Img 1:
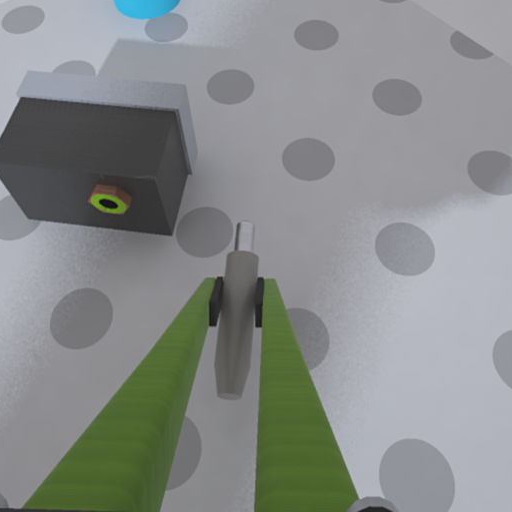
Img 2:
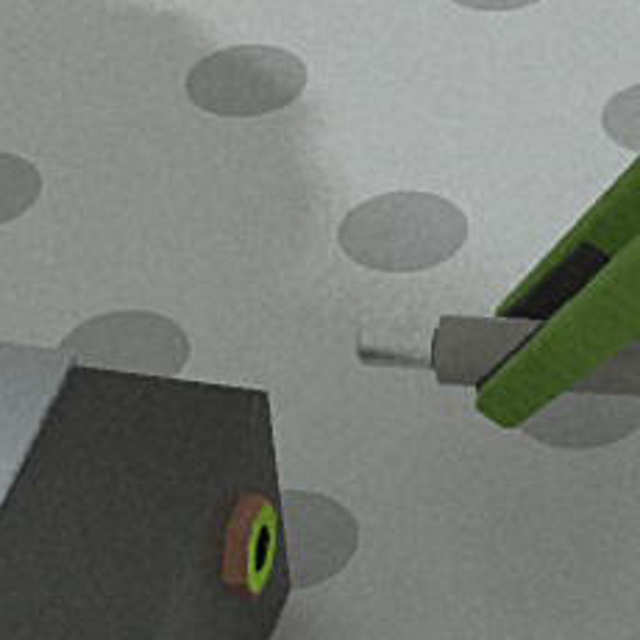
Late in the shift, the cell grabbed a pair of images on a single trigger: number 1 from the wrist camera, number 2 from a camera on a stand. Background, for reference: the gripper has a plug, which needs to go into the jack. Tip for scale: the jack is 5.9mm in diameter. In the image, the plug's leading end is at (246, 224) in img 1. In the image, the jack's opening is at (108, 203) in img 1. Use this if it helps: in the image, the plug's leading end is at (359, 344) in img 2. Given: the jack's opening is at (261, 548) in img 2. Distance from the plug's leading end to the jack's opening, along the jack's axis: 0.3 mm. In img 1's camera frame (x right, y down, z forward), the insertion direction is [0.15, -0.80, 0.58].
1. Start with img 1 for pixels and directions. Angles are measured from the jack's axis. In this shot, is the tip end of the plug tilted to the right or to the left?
It's tilted to the left.
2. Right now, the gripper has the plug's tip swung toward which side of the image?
Left
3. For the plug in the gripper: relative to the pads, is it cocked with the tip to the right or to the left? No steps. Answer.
Right
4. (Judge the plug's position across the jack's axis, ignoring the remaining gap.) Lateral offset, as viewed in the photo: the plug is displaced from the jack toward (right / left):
Right
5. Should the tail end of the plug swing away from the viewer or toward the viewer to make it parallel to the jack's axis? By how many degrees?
Away, 2.4°
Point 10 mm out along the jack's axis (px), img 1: (98, 233)
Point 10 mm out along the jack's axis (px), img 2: (340, 559)
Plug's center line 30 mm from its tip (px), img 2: (586, 358)
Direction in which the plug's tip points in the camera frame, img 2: [-0.97, -0.05, 0.22]
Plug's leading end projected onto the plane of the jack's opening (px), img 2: (357, 344)
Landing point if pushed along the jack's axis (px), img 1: (246, 223)
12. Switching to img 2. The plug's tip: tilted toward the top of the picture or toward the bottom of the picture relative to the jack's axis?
Down
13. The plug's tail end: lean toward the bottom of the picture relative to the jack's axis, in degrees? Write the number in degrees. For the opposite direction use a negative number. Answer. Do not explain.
-3.8
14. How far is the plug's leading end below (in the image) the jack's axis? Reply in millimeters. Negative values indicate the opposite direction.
-27
